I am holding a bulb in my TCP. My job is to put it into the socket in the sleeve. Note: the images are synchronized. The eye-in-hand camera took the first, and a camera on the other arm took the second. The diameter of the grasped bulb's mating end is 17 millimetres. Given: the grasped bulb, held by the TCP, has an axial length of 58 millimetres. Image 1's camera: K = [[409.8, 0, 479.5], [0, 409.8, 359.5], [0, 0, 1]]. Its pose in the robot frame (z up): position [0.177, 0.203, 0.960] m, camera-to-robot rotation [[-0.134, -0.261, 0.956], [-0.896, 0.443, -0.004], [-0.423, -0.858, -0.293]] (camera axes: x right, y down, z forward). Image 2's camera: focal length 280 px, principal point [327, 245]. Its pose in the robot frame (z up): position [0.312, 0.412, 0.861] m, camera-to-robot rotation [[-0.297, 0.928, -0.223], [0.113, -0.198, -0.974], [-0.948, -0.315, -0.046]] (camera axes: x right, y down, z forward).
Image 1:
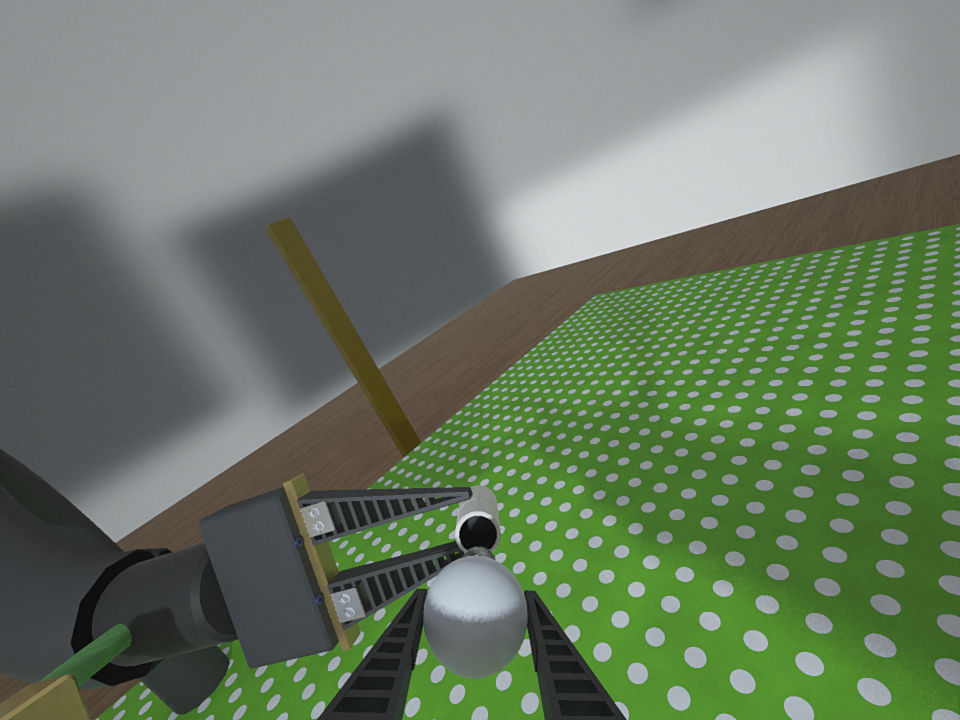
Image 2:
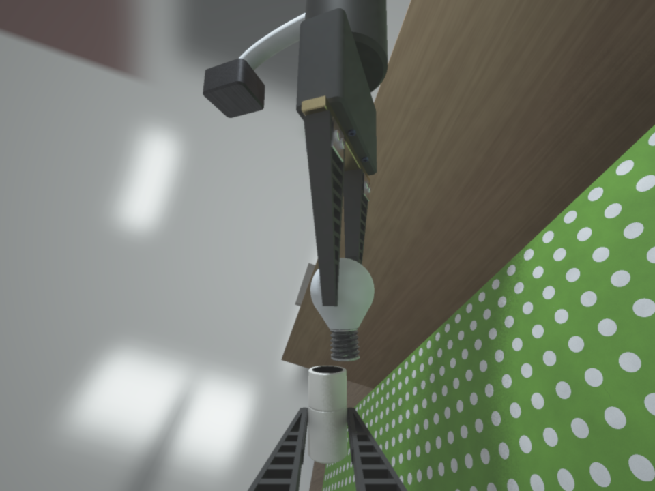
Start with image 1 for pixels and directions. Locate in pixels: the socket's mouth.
[478, 534]

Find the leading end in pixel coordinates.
[478, 564]

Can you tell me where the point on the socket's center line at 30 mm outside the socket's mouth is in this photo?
[477, 565]

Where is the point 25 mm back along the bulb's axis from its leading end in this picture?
[476, 592]

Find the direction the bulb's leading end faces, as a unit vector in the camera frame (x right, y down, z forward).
[0.03, 0.04, 1.00]

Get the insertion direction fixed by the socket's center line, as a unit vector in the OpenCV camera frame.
[0.00, 0.01, 1.00]

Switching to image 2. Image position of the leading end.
[345, 358]

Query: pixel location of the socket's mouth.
[327, 369]

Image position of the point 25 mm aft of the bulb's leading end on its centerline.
[343, 313]

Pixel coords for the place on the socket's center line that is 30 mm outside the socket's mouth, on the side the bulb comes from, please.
[327, 316]

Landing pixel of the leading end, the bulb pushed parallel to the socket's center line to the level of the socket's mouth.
[345, 370]

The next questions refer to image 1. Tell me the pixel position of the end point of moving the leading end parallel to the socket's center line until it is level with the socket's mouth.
[478, 557]

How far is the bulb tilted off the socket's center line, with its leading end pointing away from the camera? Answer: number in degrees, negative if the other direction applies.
2

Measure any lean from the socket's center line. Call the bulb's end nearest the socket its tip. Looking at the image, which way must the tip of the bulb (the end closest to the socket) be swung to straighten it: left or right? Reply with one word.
left

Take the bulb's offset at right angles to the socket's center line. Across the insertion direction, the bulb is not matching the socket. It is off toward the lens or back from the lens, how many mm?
Back from the lens, 11 mm.
